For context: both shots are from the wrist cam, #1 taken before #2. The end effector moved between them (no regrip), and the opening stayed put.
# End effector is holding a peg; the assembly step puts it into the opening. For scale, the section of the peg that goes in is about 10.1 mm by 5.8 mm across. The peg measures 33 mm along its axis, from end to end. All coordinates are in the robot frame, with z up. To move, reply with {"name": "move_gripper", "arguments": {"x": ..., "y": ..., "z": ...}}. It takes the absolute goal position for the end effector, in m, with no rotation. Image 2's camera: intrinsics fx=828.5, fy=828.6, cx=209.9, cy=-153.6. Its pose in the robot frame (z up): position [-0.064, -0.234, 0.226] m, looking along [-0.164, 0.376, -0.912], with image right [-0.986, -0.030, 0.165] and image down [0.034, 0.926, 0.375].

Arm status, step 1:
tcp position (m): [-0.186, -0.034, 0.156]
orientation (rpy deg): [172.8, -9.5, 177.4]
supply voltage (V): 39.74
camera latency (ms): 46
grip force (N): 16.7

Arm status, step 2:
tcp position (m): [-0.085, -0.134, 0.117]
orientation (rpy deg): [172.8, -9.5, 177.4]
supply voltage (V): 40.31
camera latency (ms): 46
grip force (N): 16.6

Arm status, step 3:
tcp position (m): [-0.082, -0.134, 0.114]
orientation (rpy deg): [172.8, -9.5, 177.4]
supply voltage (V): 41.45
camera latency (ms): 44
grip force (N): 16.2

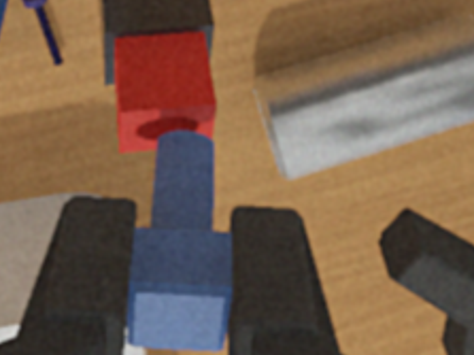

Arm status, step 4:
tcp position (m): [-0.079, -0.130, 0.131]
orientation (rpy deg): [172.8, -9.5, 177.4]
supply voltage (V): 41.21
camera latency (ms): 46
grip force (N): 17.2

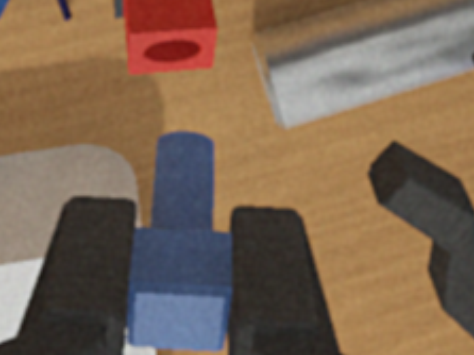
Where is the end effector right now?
[-0.079, -0.130, 0.131]

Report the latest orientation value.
[172.8, -9.5, 177.4]

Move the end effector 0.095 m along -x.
{"name": "move_gripper", "arguments": {"x": -0.174, "y": -0.130, "z": 0.131}}

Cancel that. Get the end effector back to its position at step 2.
{"name": "move_gripper", "arguments": {"x": -0.085, "y": -0.134, "z": 0.117}}
